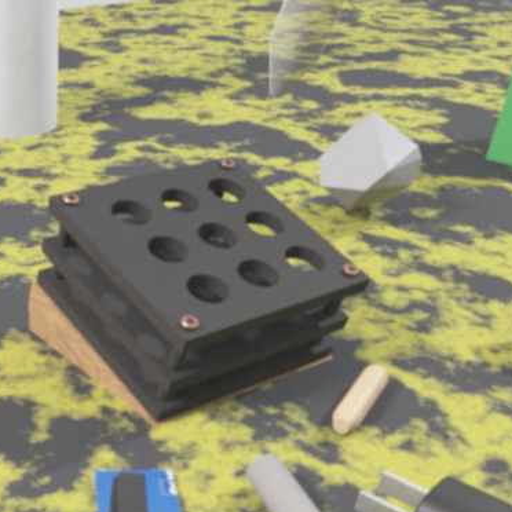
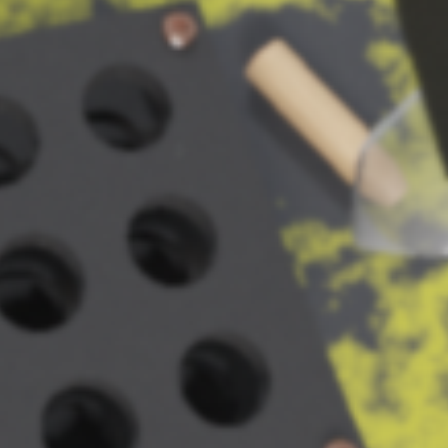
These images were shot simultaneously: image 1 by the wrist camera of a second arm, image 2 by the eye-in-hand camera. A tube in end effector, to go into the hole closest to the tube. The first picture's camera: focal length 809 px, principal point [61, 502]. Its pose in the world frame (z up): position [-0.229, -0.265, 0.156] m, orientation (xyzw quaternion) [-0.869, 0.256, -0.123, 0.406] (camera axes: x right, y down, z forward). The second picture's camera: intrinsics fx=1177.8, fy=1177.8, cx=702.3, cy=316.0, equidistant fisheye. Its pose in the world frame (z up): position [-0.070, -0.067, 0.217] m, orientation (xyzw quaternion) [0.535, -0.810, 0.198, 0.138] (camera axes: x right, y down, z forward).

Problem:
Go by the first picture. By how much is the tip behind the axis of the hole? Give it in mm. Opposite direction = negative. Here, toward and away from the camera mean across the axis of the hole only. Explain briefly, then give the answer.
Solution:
The first picture: tip at [275, 95], hole at [208, 288]
The second picture: tip at [366, 233], hole at [225, 379]
Let g be the gap along the axis, d the offset away from the first picture's camera, and s the offset to the right in the first picture
s ≈ -0.4 mm
In the first picture it looks 53.0 mm out along the axis: 0.82 g + 0.57 d = 53.0
In the second picture it looks -3.5 mm across the axis (down is positive): -0.91 d - 0.41 s = -3.5
Solving: g = 61.8 mm, d = 4.0 mm
=> 4.0
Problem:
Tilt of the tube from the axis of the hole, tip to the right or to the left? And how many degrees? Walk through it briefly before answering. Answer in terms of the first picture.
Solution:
Tip at [275, 95]
20 mm back along its center line: [307, 16]
If it were straight, that would be at [304, 15]
The difference has a component of 3.5 px to the right
At about 4.0 px/mm, that's 3.5 / 4.0 = 0.9 mm
Its back end leans asin(0.9 / 20) = 3° that way, so its tip points to the left
=> left, 3°
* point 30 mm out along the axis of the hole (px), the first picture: [237, 207]
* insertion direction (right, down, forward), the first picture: [-0.15, 0.60, 0.79]
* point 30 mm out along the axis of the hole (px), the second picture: [293, 328]
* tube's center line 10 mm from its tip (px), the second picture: [409, 196]
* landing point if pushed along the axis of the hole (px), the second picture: [201, 367]
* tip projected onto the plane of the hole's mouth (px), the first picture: [209, 281]
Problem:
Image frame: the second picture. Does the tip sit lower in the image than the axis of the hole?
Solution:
no
